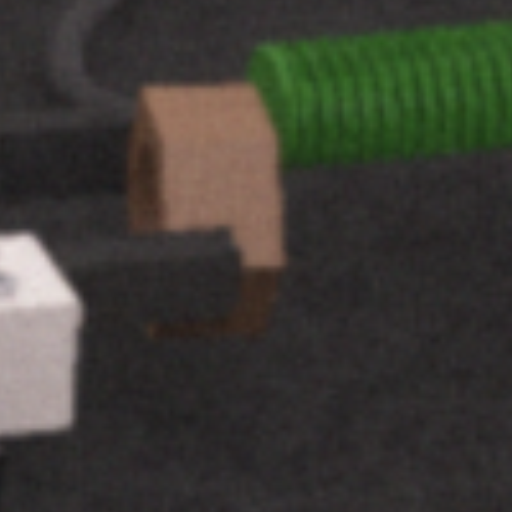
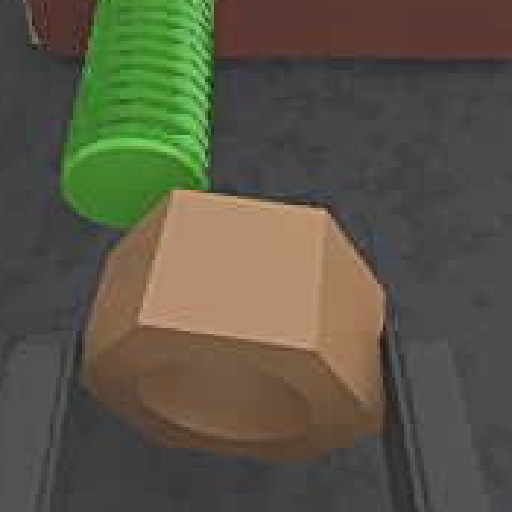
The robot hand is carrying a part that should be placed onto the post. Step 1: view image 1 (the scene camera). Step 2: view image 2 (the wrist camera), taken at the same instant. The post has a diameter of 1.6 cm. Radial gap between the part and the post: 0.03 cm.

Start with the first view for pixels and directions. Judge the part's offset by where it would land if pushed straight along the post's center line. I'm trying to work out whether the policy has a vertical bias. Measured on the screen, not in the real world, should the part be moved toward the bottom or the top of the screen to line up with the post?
Top
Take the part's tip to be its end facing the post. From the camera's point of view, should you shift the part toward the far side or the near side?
The far side
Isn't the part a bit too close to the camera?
Yes
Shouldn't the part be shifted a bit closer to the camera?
No
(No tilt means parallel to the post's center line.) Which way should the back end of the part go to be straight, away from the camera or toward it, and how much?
Toward the camera, 9 degrees.
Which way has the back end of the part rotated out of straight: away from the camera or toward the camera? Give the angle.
Away from the camera, 9°
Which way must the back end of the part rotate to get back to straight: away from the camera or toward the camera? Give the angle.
Toward the camera, 9°
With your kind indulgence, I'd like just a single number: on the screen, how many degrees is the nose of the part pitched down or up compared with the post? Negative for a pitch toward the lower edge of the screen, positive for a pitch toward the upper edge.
-4°
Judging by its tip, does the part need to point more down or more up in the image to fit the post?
up
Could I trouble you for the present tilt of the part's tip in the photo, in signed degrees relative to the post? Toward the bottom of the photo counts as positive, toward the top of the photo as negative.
+4°
